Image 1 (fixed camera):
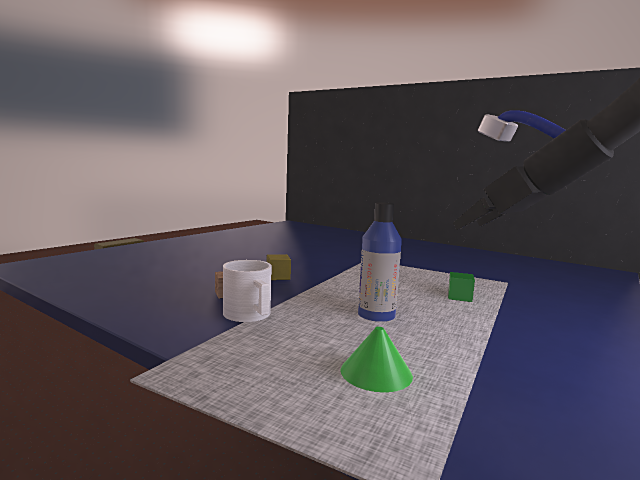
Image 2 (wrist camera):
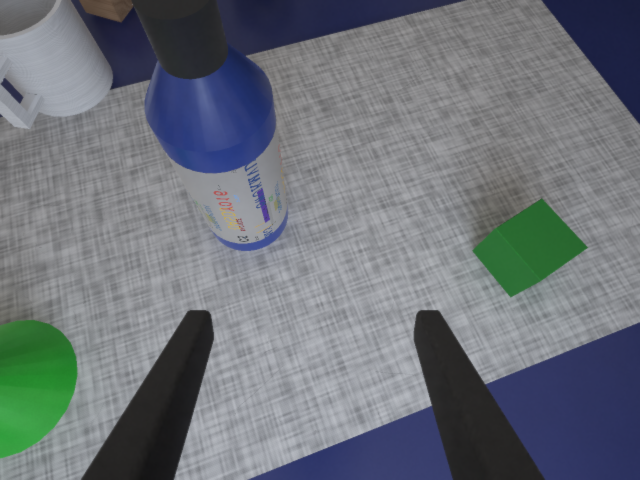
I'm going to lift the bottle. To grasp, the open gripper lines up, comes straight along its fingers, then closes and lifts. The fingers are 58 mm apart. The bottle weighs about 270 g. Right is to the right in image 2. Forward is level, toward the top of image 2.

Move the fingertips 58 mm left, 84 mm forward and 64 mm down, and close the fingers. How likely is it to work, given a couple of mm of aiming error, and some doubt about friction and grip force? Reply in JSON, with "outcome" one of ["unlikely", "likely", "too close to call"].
{"outcome": "unlikely"}

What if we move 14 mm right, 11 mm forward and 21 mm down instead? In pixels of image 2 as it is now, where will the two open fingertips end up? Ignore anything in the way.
(269, 302) and (436, 302)

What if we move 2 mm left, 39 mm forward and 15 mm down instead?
(226, 222) and (388, 222)

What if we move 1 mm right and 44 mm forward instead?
(230, 189) and (407, 190)

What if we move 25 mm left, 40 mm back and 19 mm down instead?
(127, 474) and (326, 473)
